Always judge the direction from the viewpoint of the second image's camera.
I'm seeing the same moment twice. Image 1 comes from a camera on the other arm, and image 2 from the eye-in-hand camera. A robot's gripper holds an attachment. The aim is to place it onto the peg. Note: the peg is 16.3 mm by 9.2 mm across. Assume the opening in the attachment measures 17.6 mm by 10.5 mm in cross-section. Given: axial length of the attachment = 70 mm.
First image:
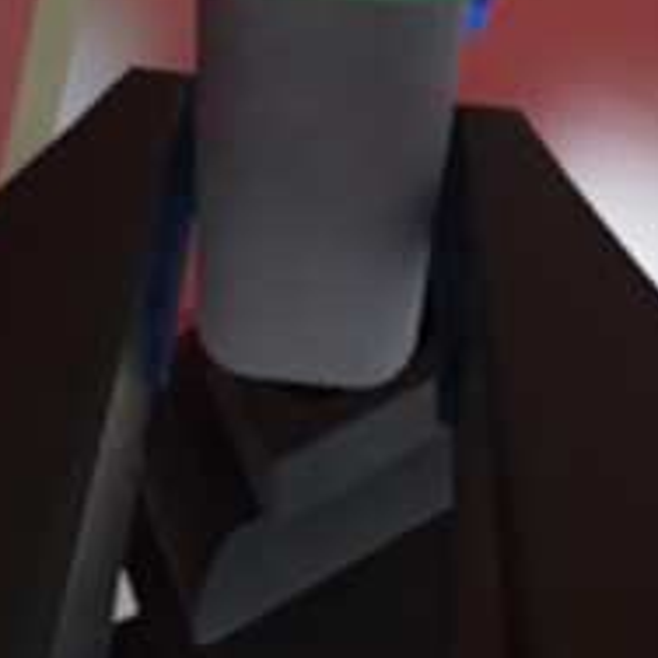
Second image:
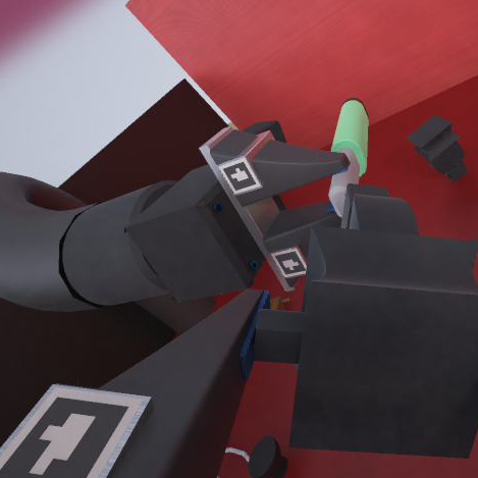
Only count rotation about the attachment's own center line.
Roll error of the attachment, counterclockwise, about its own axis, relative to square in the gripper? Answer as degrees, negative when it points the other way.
-6
